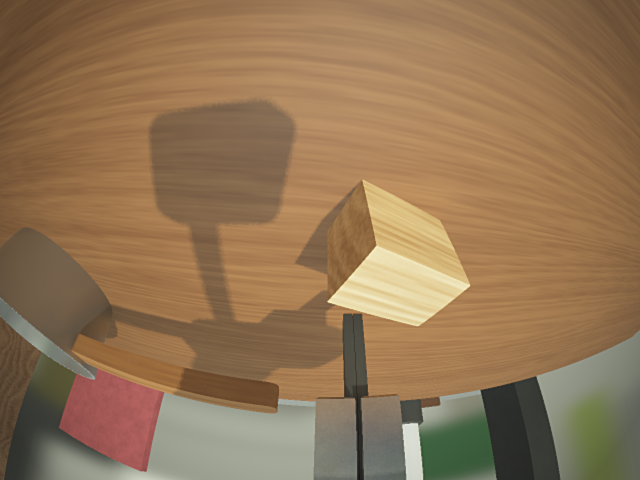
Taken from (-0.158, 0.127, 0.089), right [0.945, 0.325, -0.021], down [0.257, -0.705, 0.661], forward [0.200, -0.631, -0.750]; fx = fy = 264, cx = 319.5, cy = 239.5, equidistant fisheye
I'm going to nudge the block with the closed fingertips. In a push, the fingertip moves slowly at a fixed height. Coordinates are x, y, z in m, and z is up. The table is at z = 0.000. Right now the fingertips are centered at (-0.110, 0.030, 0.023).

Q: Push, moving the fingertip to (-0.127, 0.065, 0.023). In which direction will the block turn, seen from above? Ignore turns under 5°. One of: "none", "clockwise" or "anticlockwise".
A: clockwise

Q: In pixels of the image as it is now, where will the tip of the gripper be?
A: (348, 263)

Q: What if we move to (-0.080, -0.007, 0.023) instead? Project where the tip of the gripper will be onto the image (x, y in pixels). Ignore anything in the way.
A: (370, 356)

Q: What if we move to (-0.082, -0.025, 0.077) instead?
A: (358, 444)
